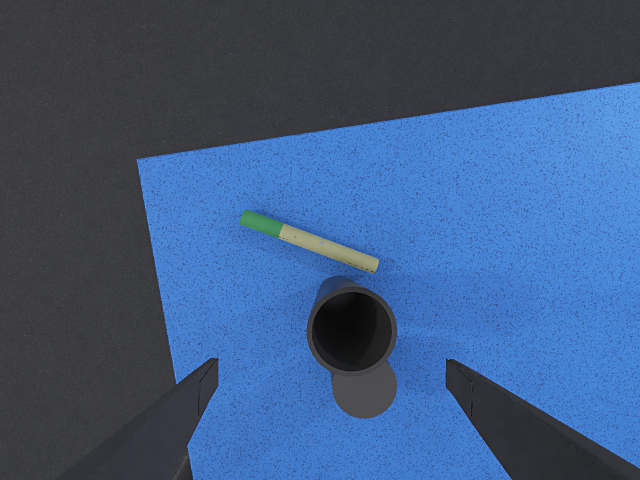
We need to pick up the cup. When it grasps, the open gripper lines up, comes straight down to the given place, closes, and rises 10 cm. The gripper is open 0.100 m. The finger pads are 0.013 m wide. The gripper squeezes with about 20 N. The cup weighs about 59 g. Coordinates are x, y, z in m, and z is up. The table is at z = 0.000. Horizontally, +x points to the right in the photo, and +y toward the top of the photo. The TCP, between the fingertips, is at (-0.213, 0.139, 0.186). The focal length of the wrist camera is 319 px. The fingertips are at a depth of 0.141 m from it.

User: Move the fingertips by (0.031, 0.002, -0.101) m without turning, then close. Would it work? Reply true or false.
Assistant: true

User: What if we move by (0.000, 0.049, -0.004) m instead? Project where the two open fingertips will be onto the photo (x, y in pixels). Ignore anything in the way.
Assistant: (220, 259) and (442, 262)

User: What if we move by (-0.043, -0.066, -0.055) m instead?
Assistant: (175, 439) and (338, 439)

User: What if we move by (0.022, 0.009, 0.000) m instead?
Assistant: (268, 351) and (493, 353)

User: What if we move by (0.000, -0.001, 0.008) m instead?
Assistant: (213, 382) and (453, 383)
